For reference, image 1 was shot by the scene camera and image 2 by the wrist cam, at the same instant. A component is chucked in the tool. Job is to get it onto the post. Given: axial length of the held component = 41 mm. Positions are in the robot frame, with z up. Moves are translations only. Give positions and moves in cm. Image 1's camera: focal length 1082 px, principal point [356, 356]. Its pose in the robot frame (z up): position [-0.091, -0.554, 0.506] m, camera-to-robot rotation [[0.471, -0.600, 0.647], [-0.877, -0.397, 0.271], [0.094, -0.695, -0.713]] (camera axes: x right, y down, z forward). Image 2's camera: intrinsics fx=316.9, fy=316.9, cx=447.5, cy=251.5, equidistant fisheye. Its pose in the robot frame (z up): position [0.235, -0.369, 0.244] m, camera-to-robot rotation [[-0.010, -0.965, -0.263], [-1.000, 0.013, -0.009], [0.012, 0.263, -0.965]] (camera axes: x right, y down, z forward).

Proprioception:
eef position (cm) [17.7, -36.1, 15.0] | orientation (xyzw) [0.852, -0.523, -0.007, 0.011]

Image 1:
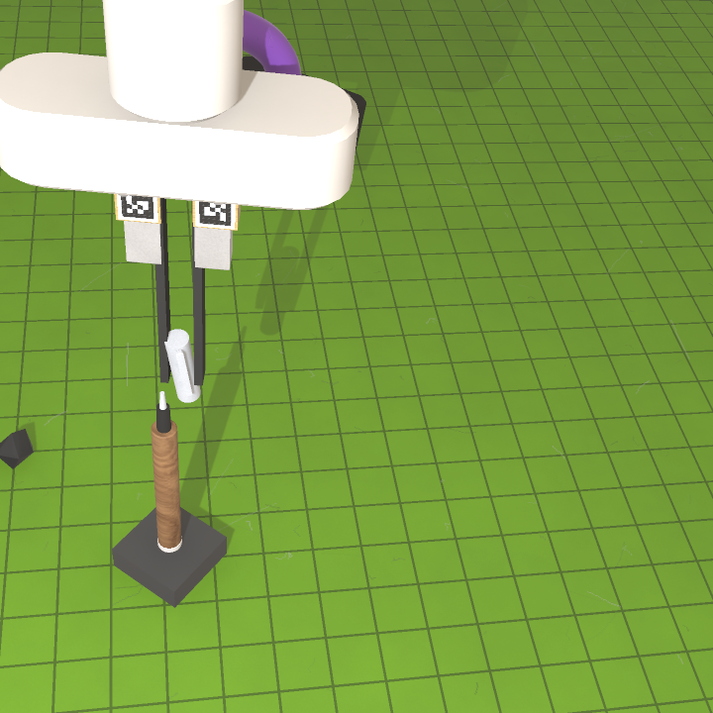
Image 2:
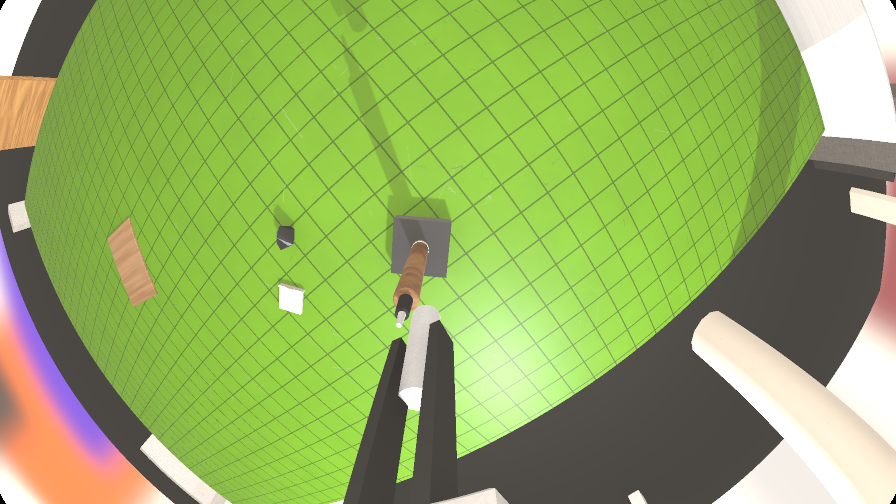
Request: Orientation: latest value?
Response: [0.852, -0.523, -0.007, 0.011]
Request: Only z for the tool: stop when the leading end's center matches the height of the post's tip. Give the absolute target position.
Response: [17.7, -36.1, 14.8]
